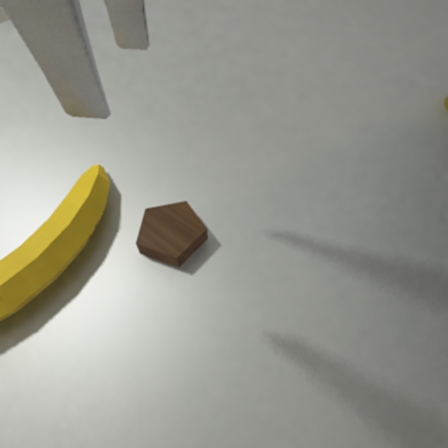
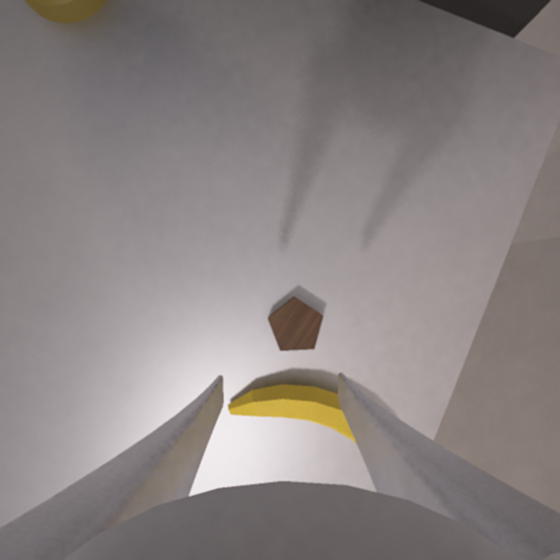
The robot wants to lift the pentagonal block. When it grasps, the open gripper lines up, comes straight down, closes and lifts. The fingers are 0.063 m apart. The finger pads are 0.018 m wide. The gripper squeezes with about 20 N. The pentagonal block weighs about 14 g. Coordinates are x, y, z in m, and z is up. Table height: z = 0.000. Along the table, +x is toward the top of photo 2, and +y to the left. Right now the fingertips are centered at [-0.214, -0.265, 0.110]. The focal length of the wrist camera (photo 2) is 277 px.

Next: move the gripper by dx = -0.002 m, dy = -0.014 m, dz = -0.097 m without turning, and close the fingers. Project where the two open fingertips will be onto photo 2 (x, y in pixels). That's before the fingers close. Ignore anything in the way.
[261, 348] and [331, 346]

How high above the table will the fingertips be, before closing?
0.014 m

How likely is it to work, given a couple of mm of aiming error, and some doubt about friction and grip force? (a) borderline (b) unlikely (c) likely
a

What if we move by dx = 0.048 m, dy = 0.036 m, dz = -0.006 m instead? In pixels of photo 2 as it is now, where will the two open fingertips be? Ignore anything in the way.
[162, 302] and [272, 300]

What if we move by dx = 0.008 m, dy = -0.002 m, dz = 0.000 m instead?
[228, 374] and [342, 372]

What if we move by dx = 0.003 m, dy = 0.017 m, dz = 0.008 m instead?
[189, 389] and [309, 387]

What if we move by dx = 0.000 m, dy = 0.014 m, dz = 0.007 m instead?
[193, 395] and [313, 392]
